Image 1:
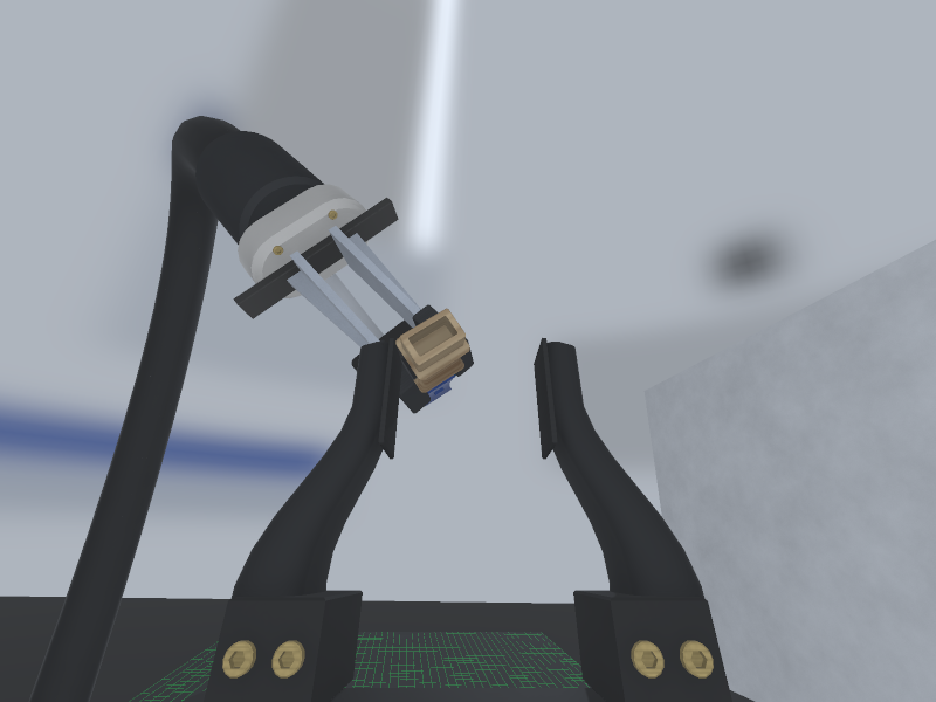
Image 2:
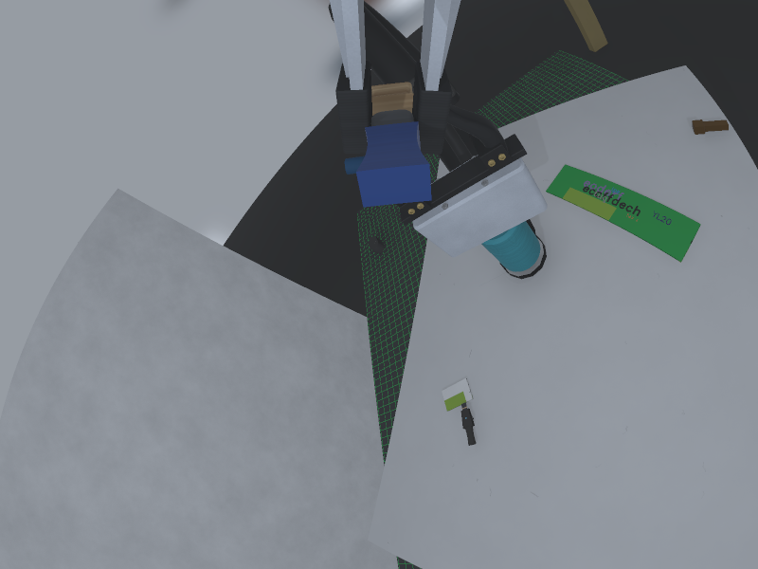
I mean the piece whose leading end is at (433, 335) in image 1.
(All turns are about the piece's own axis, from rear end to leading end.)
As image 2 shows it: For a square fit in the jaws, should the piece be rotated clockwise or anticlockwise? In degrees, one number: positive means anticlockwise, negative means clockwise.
-7

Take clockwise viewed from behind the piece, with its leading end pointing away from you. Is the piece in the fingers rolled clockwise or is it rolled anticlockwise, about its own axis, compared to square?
anticlockwise
